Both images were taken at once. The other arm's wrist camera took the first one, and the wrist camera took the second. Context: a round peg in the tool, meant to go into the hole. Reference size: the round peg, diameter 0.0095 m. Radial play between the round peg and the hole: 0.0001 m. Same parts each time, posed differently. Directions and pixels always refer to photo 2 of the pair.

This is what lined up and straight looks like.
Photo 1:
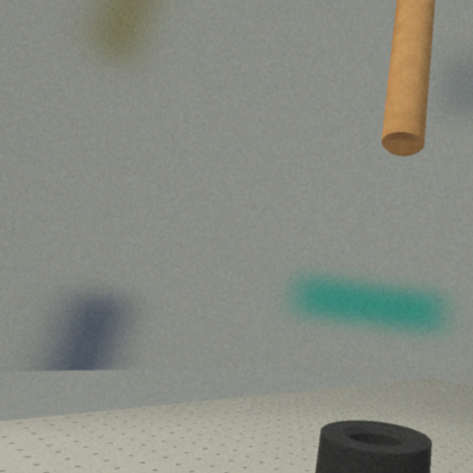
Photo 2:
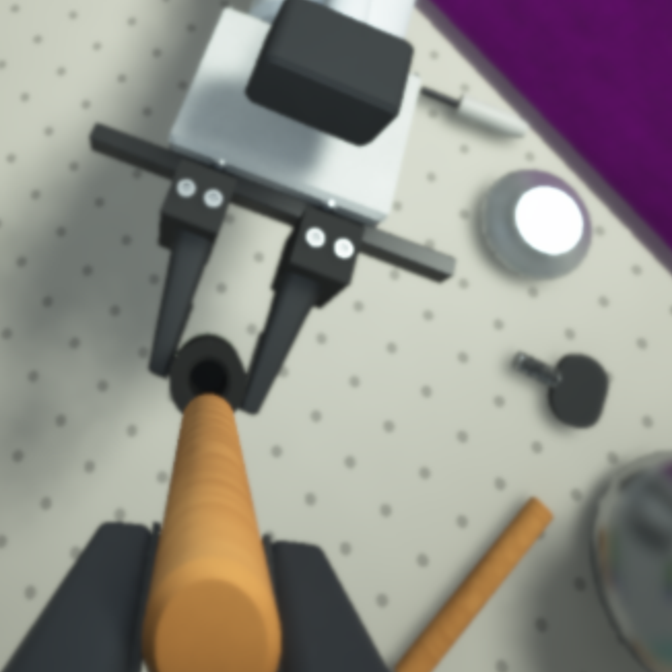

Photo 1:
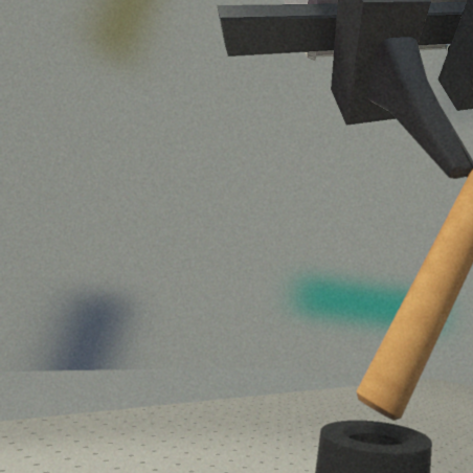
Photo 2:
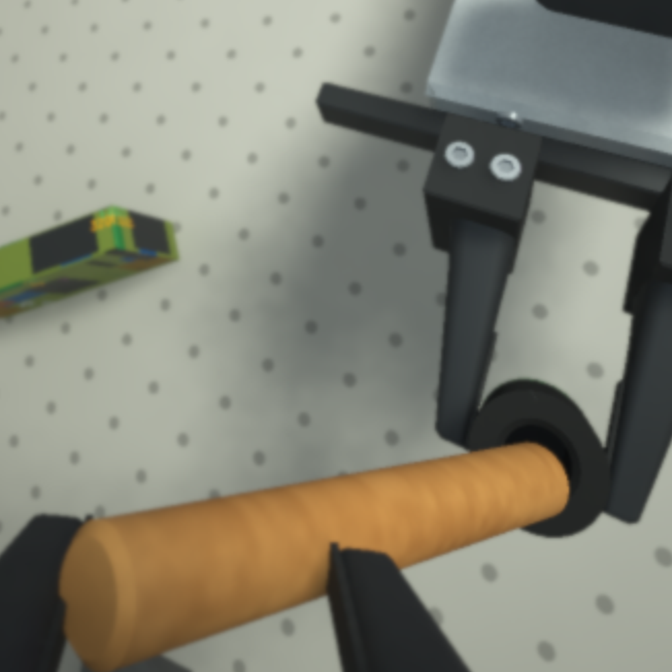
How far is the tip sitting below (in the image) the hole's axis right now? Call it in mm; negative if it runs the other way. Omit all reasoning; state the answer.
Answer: 1.6
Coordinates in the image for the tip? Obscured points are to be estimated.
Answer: (537, 478)
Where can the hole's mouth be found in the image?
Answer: (537, 461)
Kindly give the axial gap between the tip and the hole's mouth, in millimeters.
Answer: 3.7 mm
